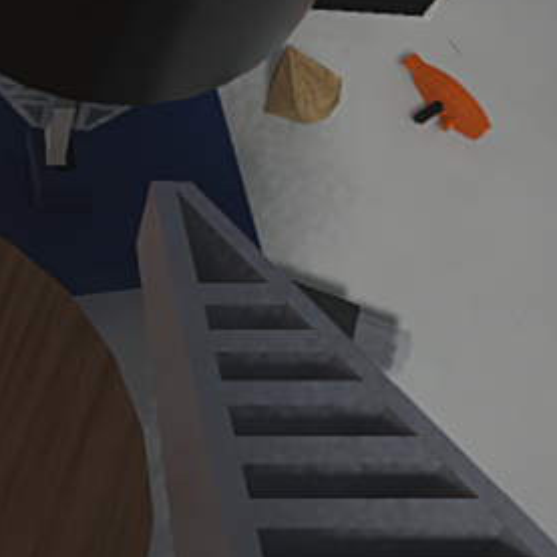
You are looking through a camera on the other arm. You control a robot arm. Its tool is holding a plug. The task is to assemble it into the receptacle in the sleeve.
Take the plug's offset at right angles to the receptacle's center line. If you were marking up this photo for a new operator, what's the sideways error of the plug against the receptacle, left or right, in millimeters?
Left, 2.3 mm
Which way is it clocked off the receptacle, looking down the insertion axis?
Clockwise
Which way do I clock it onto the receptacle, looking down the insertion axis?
Counterclockwise
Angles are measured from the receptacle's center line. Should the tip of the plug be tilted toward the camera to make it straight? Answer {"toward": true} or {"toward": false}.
{"toward": false}
